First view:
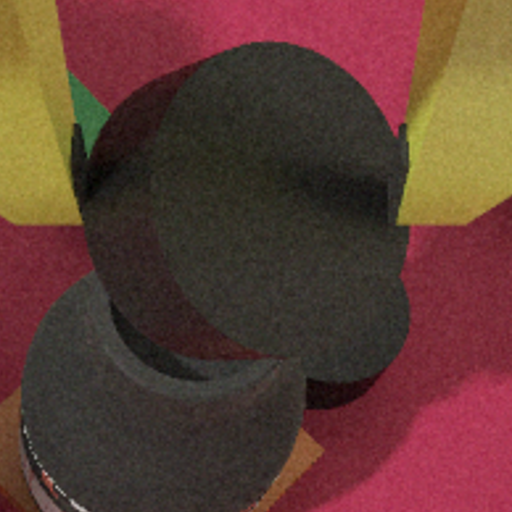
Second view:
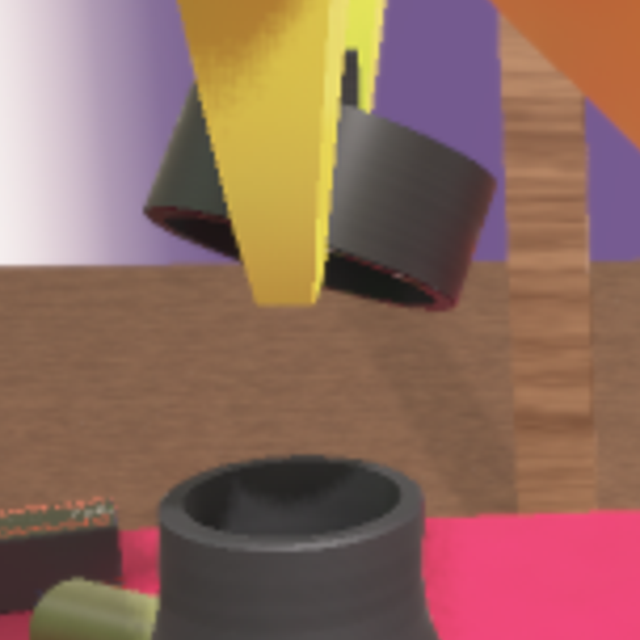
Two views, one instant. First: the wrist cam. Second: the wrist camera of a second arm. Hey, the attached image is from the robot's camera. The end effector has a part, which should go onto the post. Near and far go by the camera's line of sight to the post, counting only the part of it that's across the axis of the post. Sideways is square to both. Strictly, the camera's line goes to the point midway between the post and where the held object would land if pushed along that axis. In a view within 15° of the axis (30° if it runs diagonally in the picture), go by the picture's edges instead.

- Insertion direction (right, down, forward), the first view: [-0.16, 0.45, 0.88]
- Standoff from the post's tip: 30.1 mm
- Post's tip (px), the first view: [195, 300]
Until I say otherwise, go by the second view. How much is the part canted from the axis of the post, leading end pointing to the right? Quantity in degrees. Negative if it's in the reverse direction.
-18.3
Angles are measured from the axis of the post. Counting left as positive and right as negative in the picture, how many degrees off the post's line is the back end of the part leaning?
-18.3°
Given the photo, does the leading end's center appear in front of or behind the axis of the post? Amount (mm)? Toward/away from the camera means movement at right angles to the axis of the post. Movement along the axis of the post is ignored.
In front, 2.1 mm
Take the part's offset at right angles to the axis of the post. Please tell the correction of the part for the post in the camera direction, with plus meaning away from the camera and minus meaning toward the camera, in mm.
+2.1 mm
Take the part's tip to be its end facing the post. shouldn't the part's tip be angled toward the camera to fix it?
no
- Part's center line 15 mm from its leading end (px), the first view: [286, 197]
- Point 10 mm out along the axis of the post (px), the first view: [205, 272]
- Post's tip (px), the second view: [294, 497]
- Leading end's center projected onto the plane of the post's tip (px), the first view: [181, 308]
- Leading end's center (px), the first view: [212, 214]
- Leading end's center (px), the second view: [303, 263]
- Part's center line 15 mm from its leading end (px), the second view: [346, 143]
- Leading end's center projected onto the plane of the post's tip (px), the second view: [303, 503]
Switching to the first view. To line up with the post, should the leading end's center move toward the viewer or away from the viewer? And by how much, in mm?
Away, 1.8 mm
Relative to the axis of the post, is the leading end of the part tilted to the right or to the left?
Left
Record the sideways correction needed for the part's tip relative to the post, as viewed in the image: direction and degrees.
Right, 28.5°
